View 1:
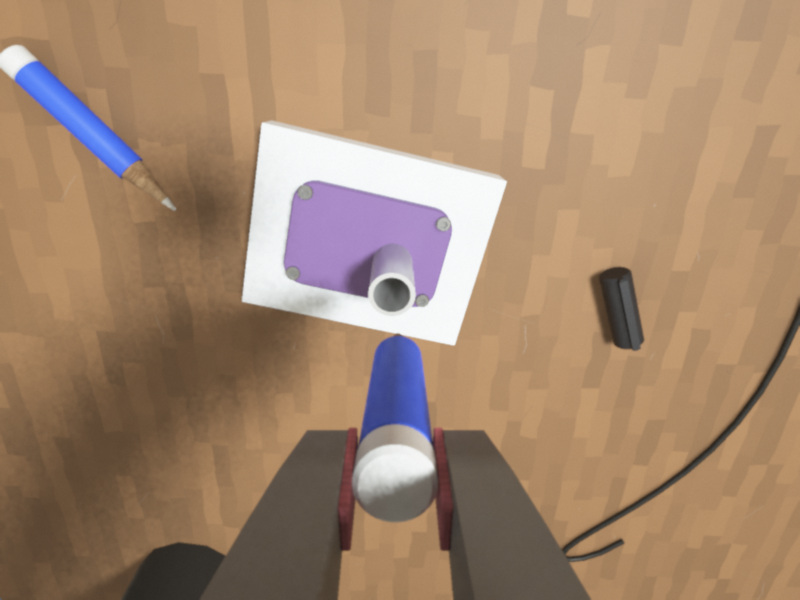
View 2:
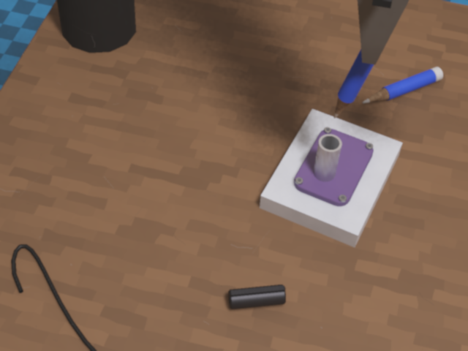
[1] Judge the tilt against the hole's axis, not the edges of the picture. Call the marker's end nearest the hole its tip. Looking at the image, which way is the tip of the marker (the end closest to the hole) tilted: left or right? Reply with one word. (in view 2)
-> left
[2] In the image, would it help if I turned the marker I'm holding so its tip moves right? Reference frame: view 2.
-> Yes
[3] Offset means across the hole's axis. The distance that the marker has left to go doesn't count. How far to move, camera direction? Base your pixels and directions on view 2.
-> 2 mm away from the camera.
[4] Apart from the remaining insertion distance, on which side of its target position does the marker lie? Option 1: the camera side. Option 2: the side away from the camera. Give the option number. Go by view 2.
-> 1
